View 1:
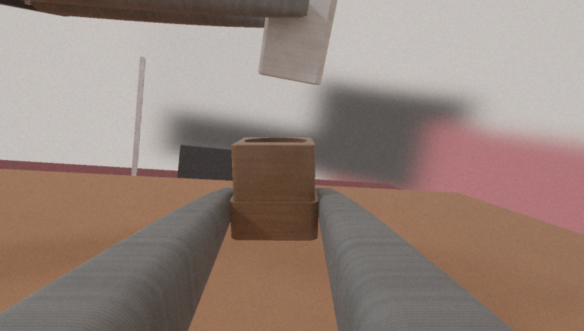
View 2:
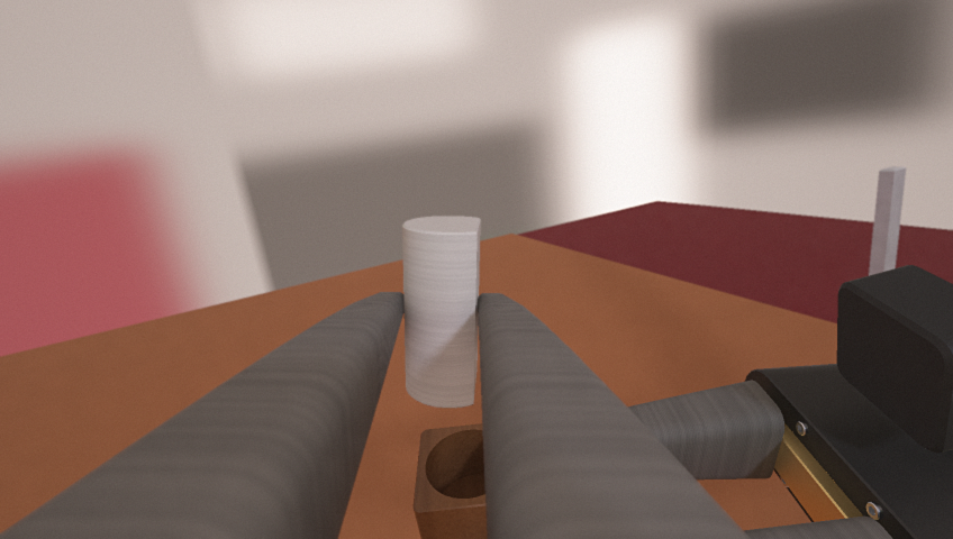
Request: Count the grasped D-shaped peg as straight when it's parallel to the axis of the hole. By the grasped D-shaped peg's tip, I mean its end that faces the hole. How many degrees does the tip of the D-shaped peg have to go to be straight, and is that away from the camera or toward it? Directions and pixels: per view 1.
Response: 8.6°, toward the camera

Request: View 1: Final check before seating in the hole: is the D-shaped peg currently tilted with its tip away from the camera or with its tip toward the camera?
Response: It is tilted with its tip 8.6° away from the camera.

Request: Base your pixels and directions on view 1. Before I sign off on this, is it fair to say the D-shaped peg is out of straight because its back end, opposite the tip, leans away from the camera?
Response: No

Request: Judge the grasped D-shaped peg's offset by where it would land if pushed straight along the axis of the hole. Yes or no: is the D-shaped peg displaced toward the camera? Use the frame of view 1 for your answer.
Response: No

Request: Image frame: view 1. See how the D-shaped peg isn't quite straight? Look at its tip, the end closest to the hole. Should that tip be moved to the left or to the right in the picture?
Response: Right

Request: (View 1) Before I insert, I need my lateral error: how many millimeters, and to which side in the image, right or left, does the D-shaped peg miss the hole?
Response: 6.0 mm, right
